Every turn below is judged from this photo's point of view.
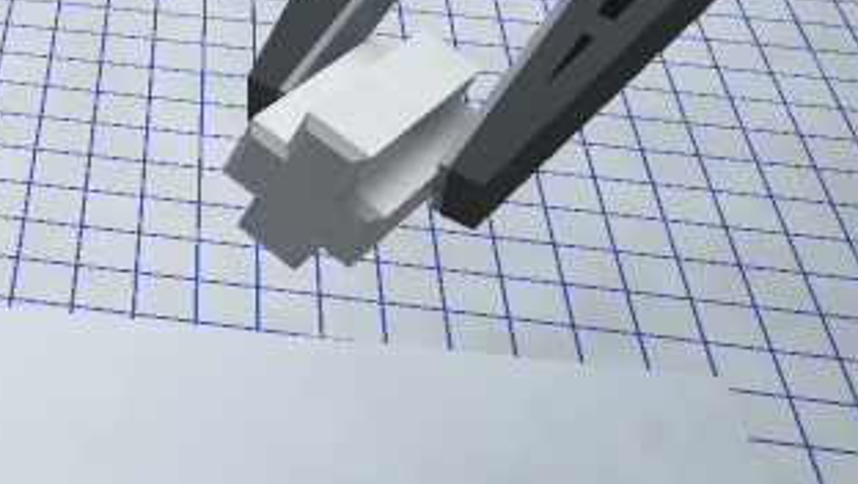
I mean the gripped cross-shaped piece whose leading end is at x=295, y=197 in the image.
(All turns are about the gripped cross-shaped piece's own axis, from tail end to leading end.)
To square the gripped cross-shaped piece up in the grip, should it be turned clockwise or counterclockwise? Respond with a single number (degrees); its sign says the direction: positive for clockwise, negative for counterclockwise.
-13
